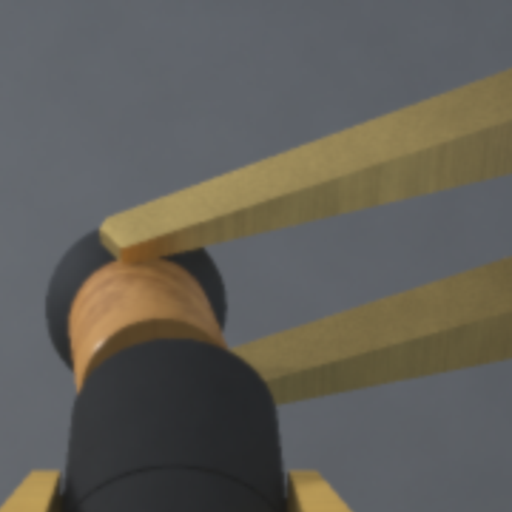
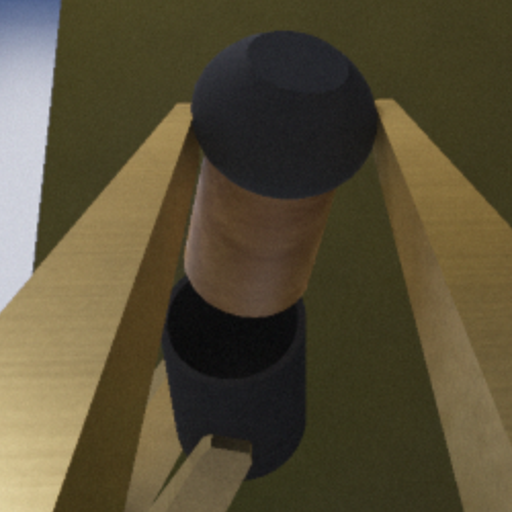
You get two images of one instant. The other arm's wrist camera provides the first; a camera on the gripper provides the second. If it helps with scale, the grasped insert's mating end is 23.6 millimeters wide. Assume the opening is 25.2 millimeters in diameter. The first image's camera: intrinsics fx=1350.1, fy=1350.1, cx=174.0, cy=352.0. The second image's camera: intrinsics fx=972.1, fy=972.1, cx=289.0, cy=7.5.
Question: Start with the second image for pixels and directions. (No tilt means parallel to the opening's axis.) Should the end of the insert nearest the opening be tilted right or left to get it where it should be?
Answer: right
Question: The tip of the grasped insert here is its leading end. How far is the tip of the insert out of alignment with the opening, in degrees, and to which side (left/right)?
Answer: 13 degrees, left
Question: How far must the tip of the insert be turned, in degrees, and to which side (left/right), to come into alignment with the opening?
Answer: 13 degrees, right
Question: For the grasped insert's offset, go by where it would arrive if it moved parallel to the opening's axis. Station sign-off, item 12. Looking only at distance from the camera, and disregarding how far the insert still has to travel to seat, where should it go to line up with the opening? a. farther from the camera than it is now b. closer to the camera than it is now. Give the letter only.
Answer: b
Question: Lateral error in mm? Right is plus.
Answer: 3.2 mm
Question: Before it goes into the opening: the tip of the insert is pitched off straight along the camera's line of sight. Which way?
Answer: Toward the lens
